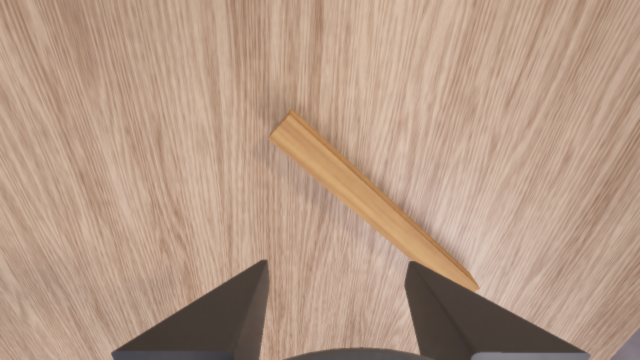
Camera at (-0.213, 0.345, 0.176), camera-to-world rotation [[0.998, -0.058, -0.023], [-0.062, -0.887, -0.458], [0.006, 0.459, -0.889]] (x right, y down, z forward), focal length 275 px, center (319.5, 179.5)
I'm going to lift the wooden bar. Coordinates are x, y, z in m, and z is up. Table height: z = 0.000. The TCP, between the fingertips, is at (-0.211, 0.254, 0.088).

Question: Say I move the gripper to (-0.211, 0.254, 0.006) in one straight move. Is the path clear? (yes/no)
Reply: no

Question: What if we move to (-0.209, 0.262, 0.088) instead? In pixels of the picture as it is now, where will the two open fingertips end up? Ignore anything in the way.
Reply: (271, 258) and (412, 259)

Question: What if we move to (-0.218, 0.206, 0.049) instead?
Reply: (278, 281) and (372, 282)

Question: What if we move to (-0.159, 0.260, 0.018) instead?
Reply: (364, 180) and (457, 181)

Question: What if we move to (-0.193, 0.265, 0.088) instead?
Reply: (308, 250) and (451, 251)
